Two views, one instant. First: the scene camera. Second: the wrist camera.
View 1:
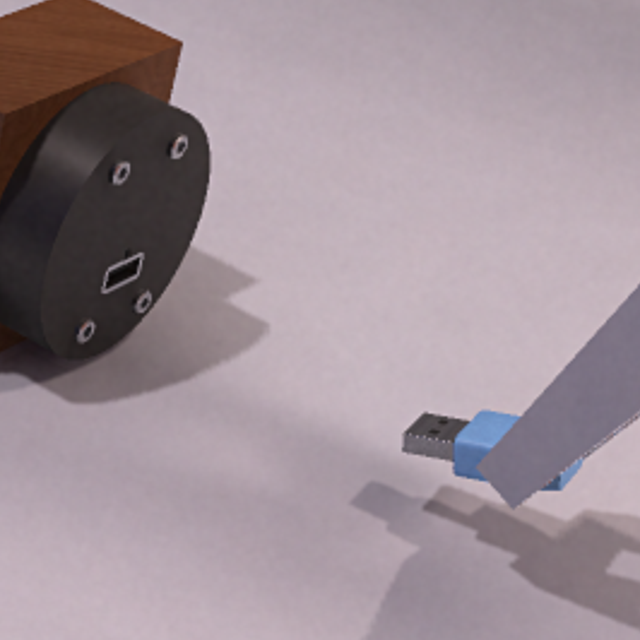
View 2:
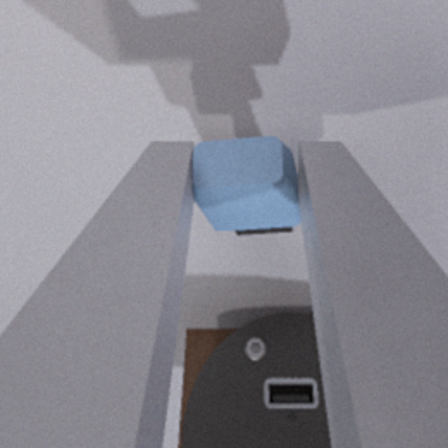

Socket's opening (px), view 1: (122, 273)
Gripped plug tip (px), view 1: (412, 432)
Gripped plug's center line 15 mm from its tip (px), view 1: (481, 444)
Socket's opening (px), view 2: (291, 393)
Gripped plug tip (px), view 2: (264, 222)
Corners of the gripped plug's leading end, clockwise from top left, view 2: (236, 213), (292, 209), (294, 232), (236, 236)
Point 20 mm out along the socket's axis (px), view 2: (294, 362)
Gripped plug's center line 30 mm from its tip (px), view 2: (241, 170)
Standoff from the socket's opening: 72.9 mm
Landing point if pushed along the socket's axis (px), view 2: (259, 365)
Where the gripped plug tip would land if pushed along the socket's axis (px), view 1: (138, 287)

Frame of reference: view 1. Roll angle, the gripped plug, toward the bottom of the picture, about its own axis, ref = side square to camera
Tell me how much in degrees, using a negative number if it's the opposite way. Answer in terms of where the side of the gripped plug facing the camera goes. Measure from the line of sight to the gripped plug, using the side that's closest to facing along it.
26.1

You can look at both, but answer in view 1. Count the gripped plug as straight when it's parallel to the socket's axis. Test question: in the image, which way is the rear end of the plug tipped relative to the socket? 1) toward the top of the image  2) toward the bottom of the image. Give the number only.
1

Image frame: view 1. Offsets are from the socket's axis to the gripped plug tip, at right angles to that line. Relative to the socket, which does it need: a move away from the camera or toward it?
toward

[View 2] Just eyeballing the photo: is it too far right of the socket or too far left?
It's too far left.
